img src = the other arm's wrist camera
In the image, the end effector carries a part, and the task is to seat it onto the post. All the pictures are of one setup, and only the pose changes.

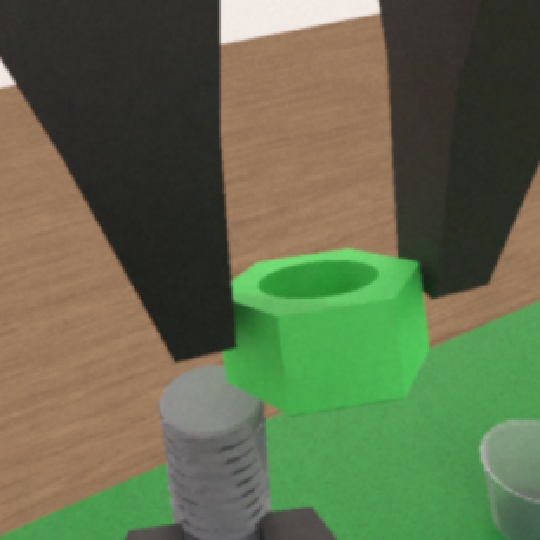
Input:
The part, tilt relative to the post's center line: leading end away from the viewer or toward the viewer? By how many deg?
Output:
15.0° toward
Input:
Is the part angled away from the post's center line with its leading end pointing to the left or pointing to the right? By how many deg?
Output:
4.3° right
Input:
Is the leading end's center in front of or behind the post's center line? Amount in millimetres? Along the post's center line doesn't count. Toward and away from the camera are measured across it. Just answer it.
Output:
0.8 mm in front
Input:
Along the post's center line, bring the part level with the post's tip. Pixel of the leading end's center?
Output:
[329, 396]

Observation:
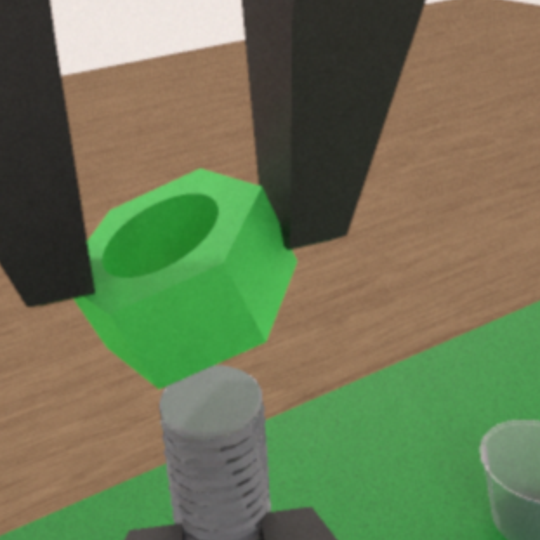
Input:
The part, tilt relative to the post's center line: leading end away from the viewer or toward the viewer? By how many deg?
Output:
3.7° away
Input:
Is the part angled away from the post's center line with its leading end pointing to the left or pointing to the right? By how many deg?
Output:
20.1° right
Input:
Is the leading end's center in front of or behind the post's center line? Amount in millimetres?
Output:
0.0 mm
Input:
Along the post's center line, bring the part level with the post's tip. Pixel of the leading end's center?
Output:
[211, 396]

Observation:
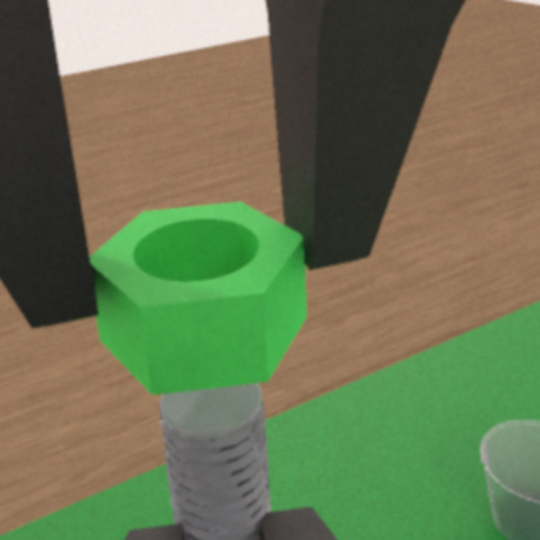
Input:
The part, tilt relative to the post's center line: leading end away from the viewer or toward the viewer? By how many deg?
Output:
0.0°
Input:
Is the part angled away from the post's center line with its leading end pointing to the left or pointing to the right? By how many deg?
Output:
0.0°
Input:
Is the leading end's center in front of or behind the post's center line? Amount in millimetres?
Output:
0.0 mm
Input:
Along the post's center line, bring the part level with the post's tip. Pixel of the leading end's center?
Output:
[210, 396]
